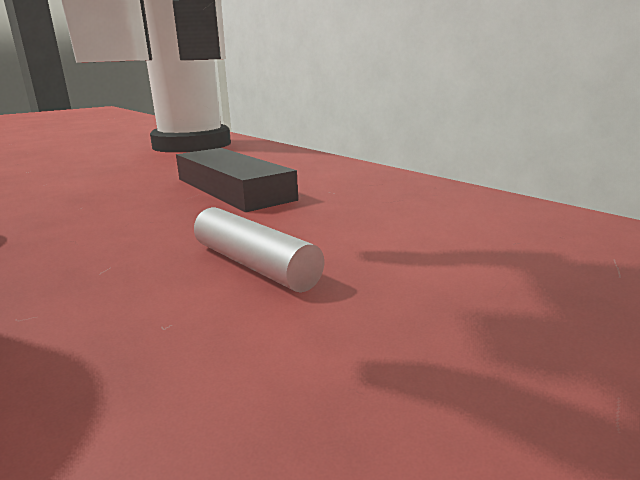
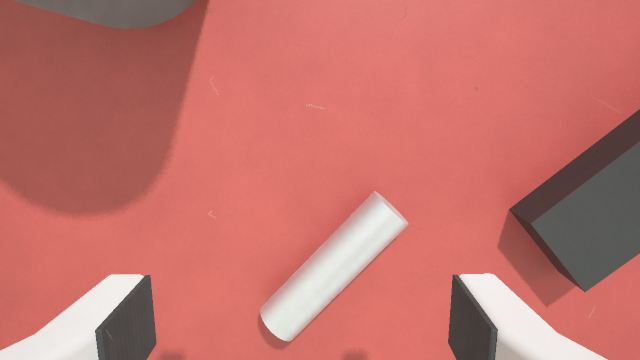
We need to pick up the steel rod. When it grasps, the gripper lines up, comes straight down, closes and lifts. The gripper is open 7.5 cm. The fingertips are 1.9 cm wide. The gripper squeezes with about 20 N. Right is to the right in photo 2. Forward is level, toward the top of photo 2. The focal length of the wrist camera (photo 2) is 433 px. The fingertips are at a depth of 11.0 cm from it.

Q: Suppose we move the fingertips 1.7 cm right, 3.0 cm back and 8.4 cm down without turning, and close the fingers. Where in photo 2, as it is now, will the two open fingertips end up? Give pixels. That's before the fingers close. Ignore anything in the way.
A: [265, 276] and [429, 275]

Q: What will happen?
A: It's held firmly, and lifts cleanly.

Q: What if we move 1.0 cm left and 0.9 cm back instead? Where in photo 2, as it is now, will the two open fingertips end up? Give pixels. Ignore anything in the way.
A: [116, 340] and [407, 340]

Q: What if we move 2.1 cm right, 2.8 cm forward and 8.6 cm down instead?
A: [270, 150] and [442, 150]

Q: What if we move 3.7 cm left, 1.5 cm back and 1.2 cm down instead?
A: [44, 336] and [304, 335]

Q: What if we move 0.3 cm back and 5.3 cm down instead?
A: [207, 246] and [407, 245]
